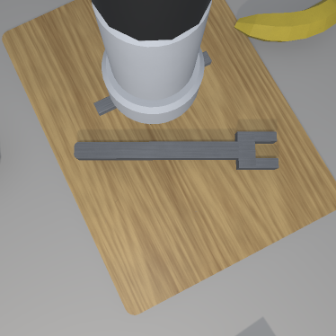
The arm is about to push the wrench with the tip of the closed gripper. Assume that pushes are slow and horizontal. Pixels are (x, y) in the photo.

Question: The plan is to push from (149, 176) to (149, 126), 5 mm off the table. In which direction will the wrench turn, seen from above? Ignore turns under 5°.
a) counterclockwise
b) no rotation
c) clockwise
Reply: c

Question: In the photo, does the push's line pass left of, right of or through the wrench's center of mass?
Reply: Left of it

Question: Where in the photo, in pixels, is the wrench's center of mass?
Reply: (184, 150)

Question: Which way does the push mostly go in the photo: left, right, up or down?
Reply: up
